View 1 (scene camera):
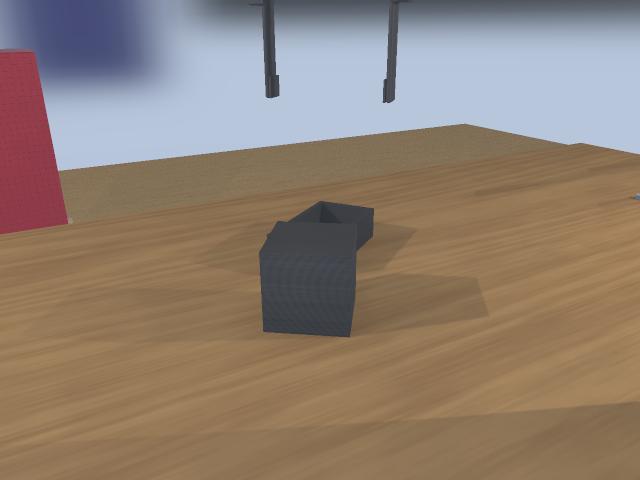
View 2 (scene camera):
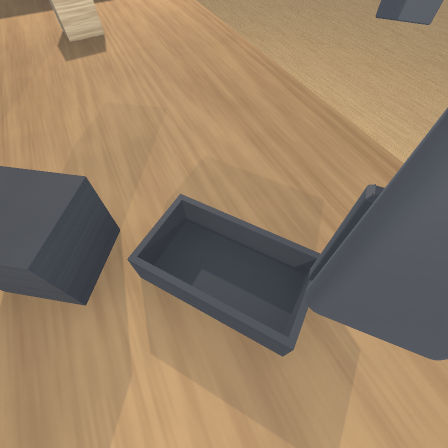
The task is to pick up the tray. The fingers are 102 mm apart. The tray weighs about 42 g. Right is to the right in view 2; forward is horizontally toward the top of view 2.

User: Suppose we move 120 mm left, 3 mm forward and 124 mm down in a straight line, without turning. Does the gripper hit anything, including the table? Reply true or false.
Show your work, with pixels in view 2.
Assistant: Path of the gripper's tip: (393, 100) to (104, 279)
Height above the table: 126 mm to 3 mm
After 138 mm, a finger hits the tray at (176, 198).
Answer: true
